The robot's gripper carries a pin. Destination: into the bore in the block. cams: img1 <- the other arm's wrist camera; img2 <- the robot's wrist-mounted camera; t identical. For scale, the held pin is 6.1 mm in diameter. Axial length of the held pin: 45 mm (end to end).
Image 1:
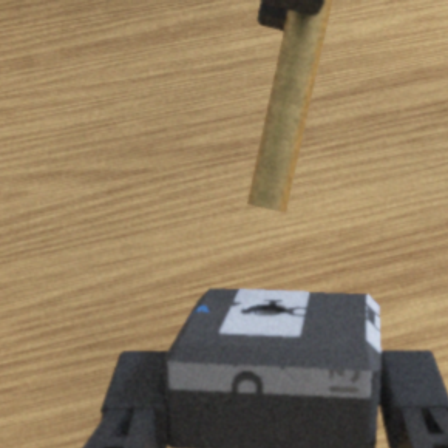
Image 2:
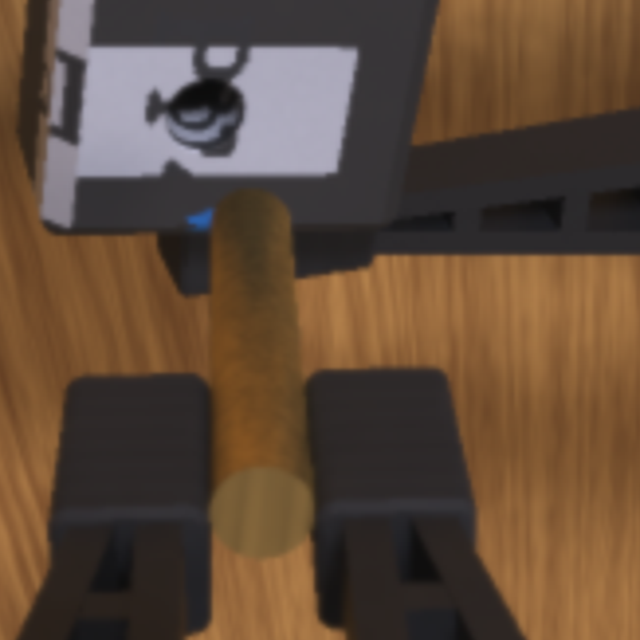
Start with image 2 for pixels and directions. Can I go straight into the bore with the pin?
Not yet. Tilt the pin's back end 7 degrees right and 16 degrees away from the camera, pivoting on its tip. Then push it straight in.
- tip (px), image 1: (266, 208)
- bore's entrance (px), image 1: (266, 309)
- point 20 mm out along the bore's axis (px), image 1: (266, 182)
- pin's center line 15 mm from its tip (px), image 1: (288, 109)
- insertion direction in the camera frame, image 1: [-0.02, 0.92, 0.38]
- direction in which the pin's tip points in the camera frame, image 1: [-0.22, 0.96, 0.16]
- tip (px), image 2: (250, 225)
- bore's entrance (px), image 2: (205, 115)
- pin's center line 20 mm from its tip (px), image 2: (254, 335)
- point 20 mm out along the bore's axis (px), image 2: (262, 254)
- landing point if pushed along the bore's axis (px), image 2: (205, 115)
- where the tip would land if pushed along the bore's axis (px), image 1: (266, 308)
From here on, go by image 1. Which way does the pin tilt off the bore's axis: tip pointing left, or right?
left
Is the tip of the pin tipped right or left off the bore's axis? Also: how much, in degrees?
12 degrees left
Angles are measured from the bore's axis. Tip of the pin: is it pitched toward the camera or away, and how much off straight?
Toward, 12°
